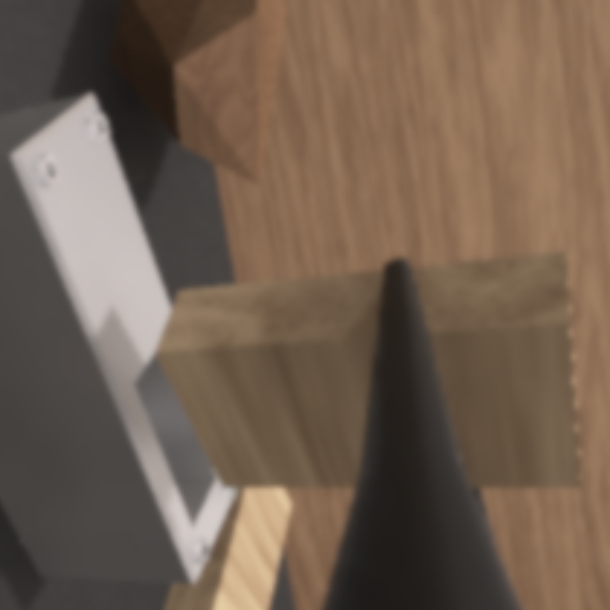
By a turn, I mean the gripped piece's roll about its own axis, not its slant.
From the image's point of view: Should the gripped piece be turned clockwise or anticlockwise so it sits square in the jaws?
clockwise
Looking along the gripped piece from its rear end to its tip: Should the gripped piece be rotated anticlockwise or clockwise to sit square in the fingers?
clockwise
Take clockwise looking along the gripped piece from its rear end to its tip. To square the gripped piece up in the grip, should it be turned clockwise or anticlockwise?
clockwise
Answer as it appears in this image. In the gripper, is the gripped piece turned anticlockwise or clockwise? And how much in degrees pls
anticlockwise, 3 degrees
